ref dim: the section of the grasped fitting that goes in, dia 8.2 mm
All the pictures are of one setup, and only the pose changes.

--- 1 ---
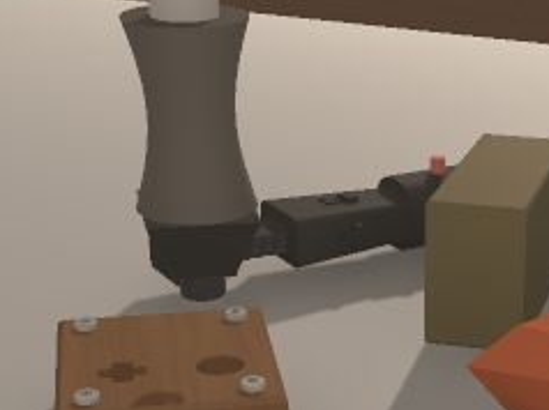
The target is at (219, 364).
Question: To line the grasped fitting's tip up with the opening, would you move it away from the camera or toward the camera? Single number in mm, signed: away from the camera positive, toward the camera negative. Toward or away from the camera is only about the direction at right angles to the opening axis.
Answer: -5.7

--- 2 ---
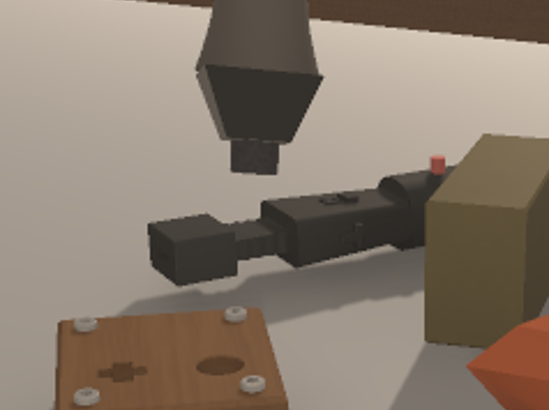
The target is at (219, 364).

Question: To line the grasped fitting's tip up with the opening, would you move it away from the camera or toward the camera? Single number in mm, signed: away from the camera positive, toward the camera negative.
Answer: -1.5

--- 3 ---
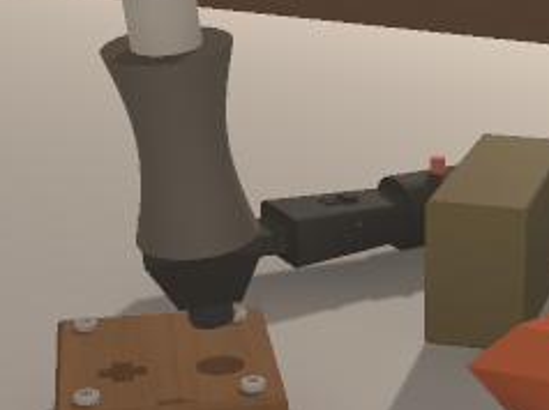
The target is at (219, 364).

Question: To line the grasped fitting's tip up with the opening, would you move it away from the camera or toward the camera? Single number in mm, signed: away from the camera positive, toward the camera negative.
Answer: 1.1

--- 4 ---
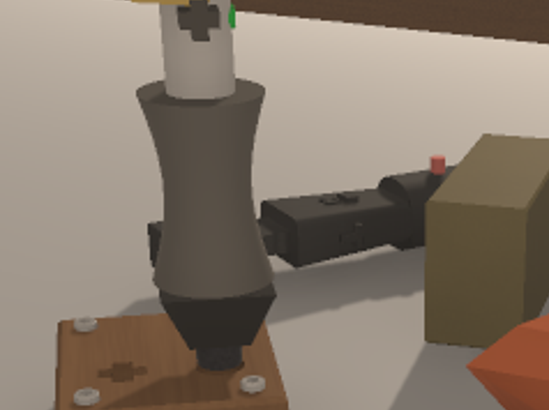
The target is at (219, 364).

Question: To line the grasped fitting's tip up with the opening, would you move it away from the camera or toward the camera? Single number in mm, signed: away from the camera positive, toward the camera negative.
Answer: 0.0

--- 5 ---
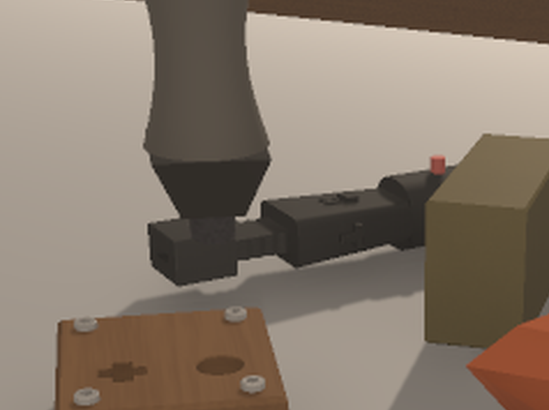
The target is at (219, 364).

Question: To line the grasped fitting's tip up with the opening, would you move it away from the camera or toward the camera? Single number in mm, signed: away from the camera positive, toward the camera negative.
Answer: -1.6

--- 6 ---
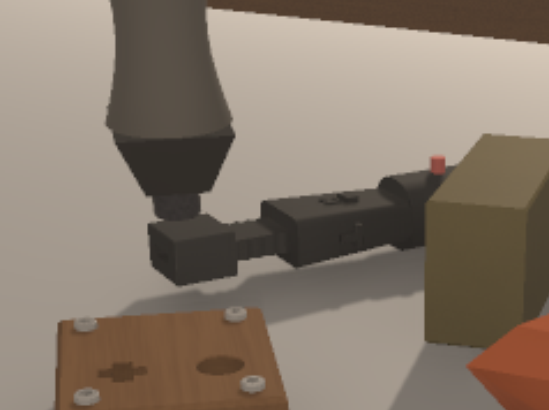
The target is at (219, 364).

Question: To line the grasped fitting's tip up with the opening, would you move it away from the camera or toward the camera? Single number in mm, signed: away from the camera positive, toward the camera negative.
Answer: -4.5
